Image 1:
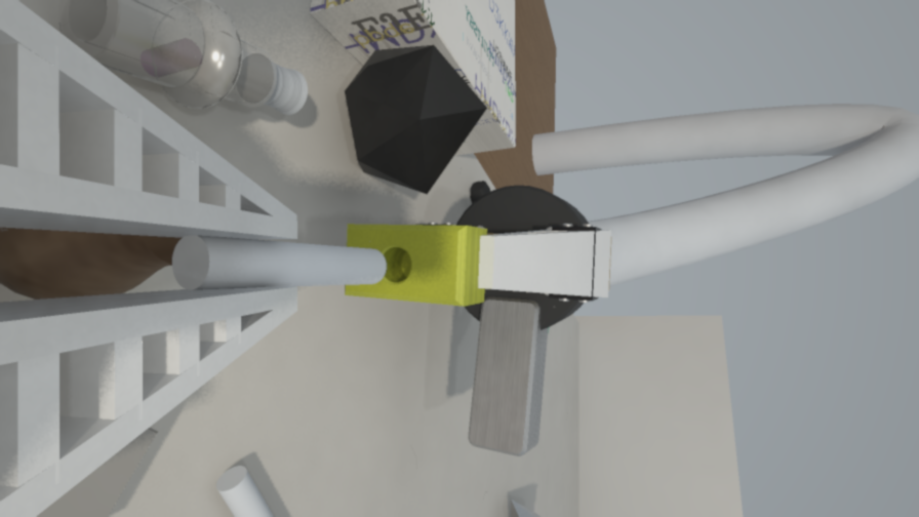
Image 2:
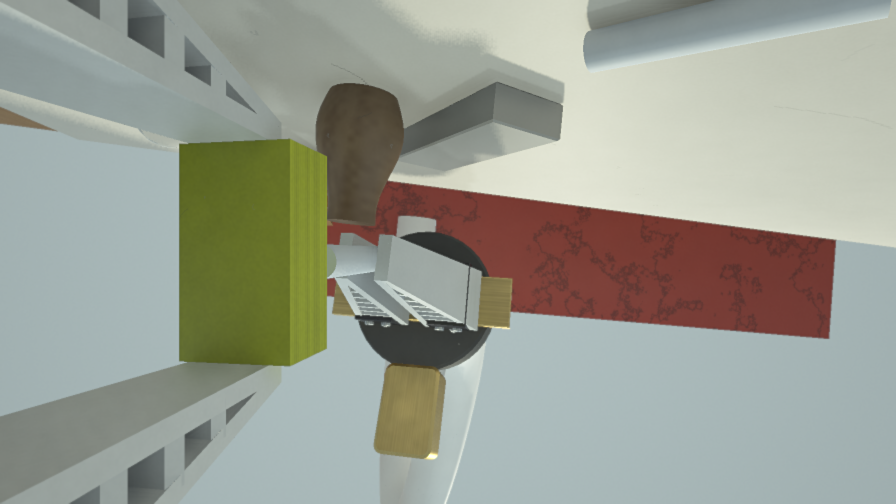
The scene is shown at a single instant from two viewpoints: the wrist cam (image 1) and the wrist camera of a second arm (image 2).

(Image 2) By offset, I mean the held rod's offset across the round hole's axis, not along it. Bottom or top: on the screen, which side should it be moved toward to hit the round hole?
top
